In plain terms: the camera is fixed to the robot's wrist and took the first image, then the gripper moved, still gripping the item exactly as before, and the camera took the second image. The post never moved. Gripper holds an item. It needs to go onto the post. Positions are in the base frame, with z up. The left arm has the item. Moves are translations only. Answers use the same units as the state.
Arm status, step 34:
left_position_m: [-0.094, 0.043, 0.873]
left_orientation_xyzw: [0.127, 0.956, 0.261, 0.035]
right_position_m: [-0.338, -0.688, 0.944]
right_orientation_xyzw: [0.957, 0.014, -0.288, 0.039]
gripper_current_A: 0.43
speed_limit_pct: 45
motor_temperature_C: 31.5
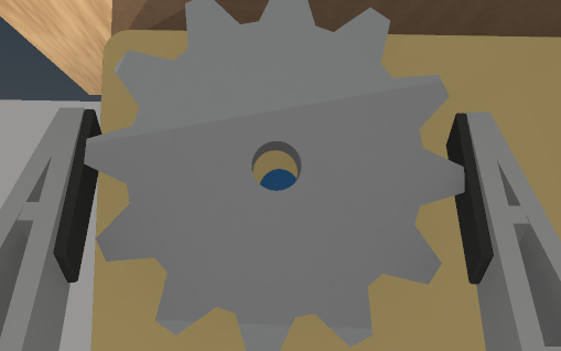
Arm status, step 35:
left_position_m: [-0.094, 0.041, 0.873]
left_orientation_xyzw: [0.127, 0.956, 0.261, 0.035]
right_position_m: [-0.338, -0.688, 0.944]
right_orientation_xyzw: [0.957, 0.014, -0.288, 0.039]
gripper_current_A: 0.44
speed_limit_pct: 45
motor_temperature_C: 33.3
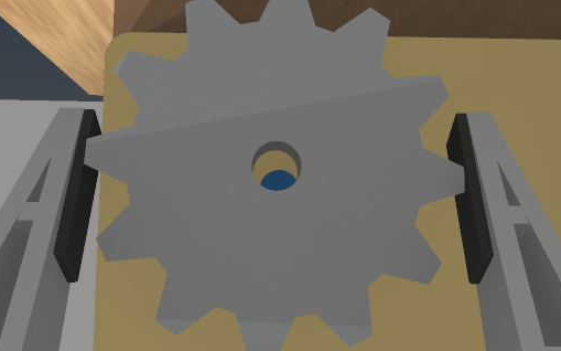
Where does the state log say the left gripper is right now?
[-0.094, 0.041, 0.873]
